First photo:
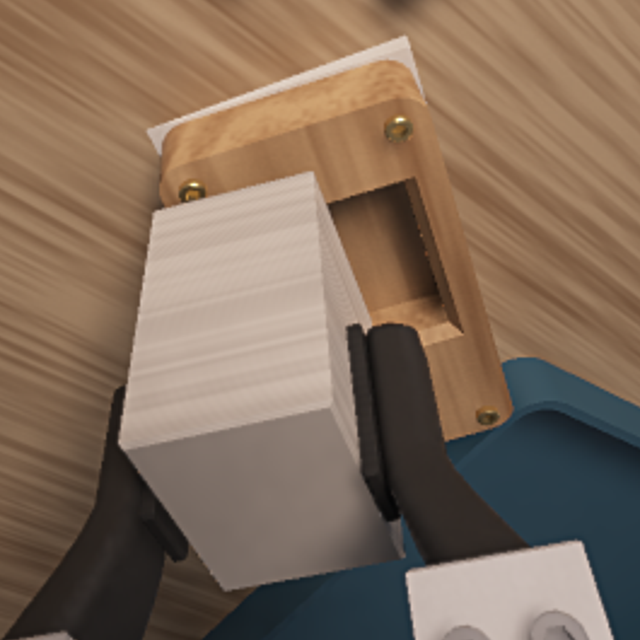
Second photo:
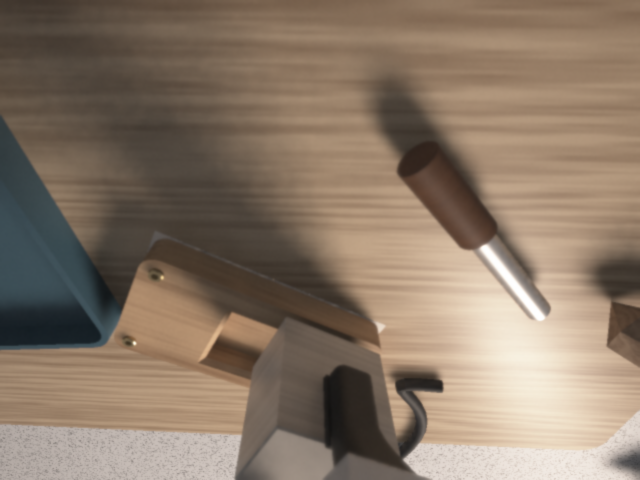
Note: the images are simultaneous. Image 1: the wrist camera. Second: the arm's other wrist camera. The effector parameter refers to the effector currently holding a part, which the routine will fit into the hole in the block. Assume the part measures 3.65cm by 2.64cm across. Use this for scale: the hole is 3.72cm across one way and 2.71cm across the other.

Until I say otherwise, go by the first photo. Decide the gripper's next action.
Tilt the part's tail end 4° right, pivoting on its leading end. Shift the part 14.9 mm right and 12.4 mm to the far side. Then guide it straight in.
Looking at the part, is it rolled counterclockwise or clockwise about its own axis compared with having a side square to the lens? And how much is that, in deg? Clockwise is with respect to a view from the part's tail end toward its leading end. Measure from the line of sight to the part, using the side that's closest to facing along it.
17° counterclockwise
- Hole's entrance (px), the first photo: [358, 285]
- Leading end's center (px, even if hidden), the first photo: [268, 266]
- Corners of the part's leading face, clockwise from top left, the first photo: [159, 210], [310, 171], [367, 316], [232, 346]
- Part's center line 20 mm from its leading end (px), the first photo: [269, 371]
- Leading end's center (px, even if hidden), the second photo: [316, 359]
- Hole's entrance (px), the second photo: [264, 356]
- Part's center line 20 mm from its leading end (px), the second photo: [316, 409]
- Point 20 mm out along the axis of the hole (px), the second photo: [257, 407]
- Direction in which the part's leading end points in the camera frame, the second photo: [-0.02, -0.51, 0.86]
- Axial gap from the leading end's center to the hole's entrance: 4.0 mm
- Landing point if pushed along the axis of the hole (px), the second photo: [316, 350]
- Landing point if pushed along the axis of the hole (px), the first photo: [266, 248]
